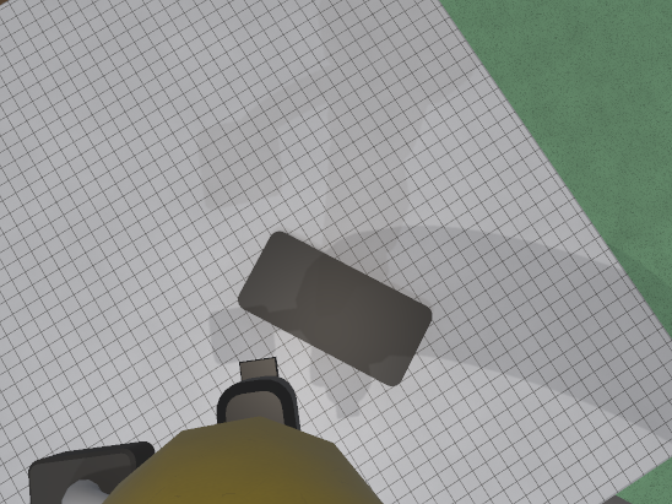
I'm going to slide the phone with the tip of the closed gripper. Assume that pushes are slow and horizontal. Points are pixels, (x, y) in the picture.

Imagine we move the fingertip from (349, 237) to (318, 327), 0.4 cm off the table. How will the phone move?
It slides, and turns counterclockwise by about 30° (seen from above).
